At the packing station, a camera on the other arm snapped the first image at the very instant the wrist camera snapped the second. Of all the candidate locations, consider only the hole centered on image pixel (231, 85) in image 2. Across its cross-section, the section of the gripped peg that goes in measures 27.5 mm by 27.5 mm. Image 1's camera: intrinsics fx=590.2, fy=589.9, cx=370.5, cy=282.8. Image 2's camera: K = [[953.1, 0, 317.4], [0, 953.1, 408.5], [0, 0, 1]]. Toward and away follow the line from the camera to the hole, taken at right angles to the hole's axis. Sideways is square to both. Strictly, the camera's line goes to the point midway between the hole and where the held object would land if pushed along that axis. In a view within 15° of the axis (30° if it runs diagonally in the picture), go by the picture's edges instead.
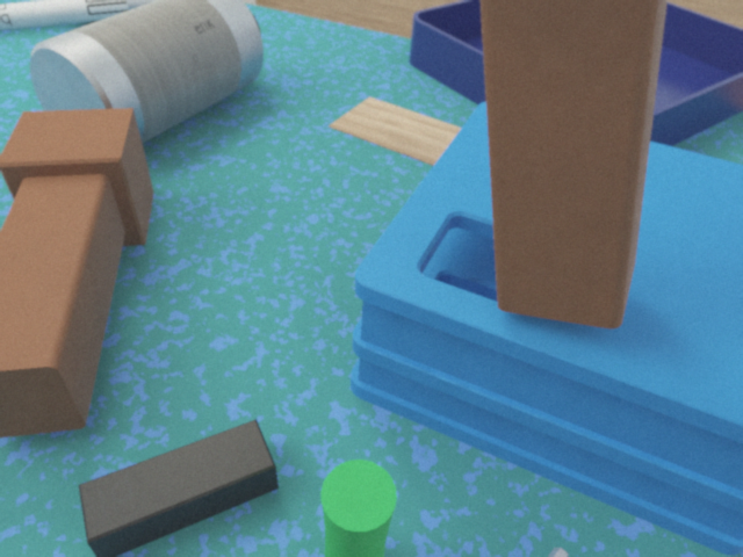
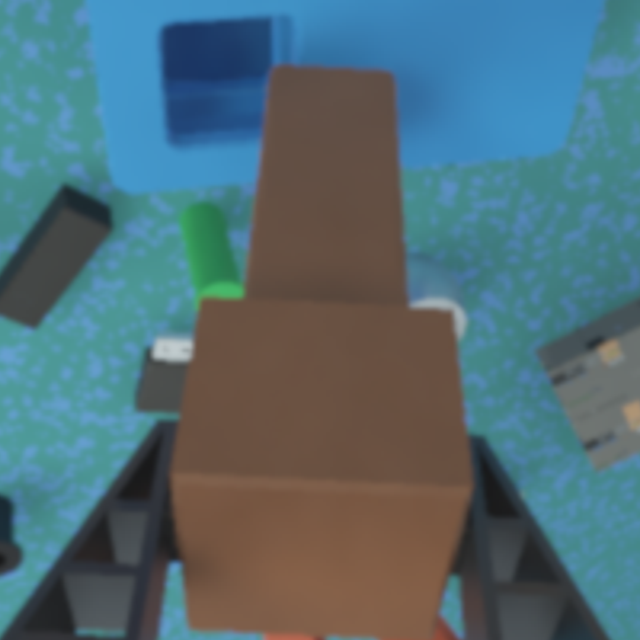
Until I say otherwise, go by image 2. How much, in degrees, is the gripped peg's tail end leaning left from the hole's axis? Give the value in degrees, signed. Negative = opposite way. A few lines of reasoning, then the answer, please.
Tip at [329, 124]
50 mm back along its center line: [325, 263]
If it were straight, that would be at [389, 263]
The difference has a component of 60.4 px left
At about 5.25 px/mm, that's 60.4 / 5.25 = 11.5 mm
Its tail end leans asin(11.5 / 50) = 13° that way, so its tip points right
=> 13
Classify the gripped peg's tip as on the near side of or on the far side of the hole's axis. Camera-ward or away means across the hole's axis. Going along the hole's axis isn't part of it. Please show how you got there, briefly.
Image 2: tip at [329, 124], hole at [231, 85]
Image 1: tip at [567, 282], hole at [487, 255]
Let g be the gap along the axis, d the offset away from image 2's camera, and s the offset to the right in image 2
s ≈ 17.4 mm
In image 2 it looks 14.4 mm out along the axis: 0.5 g + 0.86 d - 0.07 s = 14.4
In image 1 it looks -2.0 mm out along the axis: 0.77 g - 0.62 d + 0.13 s = -2.0
Solving: g = 6.2 mm, d = 14.6 mm
=> Far side
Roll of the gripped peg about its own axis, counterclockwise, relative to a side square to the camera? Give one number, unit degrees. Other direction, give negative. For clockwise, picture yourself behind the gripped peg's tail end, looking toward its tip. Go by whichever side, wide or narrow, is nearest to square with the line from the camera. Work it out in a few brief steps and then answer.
Across its tip, its midline runs from [269, 121] to [390, 127]
Square to the camera, that would run from [269, 122] to [390, 126]
So it's rolled about 1° clockwise
=> -1
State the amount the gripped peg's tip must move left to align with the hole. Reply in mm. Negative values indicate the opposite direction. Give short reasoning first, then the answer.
Tip at [329, 124], hole at [231, 85]
Gap along the axis ≈ 6.2 mm
Pushed straight in, it lands at [323, 109]
Its miss has a component of 77.4 px right
Scale that way ≈ 4.46 px/mm
Offset = 77.4 / 4.46 = 17.4 mm
=> 17.4
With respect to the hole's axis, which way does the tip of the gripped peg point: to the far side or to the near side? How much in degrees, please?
5 degrees to the far side
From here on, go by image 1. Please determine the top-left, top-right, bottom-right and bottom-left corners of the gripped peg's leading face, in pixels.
[524, 244], [636, 256], [620, 330], [494, 310]
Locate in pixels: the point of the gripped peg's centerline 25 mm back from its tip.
[570, 191]
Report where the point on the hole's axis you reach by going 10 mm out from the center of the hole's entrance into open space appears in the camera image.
[494, 226]
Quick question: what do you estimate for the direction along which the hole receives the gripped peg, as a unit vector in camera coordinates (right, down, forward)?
[-0.05, 0.72, 0.69]
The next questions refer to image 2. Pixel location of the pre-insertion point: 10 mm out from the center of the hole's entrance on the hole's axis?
[239, 109]
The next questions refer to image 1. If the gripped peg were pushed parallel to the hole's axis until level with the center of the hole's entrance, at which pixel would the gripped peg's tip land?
[560, 300]
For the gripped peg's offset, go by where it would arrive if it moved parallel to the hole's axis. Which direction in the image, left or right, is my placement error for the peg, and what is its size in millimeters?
Right, 20.7 mm
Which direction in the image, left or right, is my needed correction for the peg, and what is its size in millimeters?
Left, 20.7 mm
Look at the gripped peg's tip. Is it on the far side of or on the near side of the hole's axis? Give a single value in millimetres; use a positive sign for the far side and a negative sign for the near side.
-9.0
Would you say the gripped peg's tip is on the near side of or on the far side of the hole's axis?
Near side
